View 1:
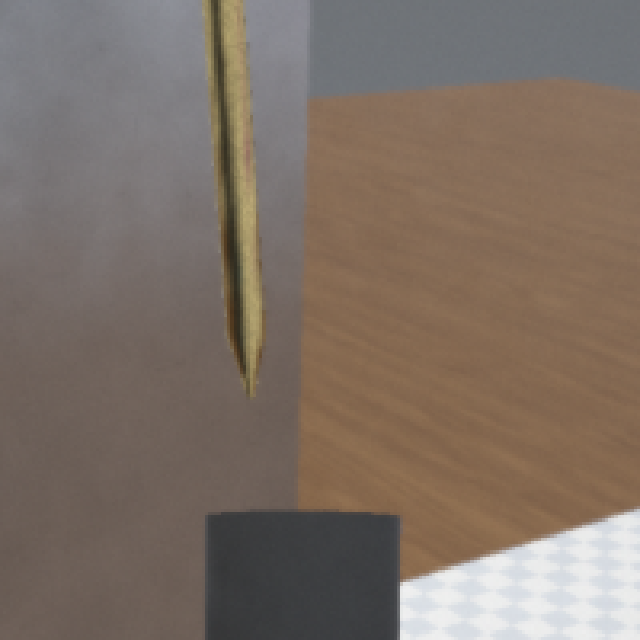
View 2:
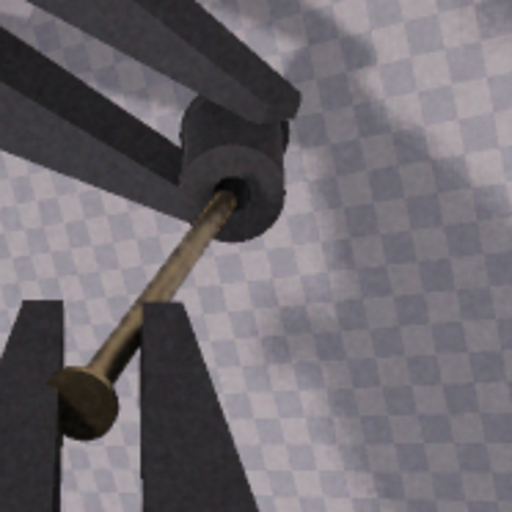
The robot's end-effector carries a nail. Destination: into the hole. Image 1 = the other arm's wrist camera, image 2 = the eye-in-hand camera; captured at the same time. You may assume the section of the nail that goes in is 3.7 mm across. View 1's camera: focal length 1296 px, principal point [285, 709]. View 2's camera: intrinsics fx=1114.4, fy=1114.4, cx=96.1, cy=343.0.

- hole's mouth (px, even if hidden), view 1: [303, 517]
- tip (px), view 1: [250, 398]
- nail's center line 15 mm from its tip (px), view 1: [238, 225]
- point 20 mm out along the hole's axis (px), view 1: [304, 299]
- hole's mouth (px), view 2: [231, 195]
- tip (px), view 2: [231, 192]
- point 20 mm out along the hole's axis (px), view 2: [229, 245]
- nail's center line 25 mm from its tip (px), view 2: [197, 239]
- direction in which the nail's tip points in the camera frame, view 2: [0.30, -0.39, 0.87]
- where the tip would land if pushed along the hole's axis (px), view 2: [232, 167]
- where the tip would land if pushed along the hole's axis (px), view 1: [250, 515]

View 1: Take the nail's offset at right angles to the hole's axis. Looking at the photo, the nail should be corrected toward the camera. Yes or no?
No

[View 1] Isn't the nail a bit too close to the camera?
Yes

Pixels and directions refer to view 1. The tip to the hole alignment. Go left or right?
right

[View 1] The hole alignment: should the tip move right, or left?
right

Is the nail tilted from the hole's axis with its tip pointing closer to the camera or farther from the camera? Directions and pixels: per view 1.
farther

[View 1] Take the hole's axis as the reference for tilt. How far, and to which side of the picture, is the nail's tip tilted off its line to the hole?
4.2° to the right
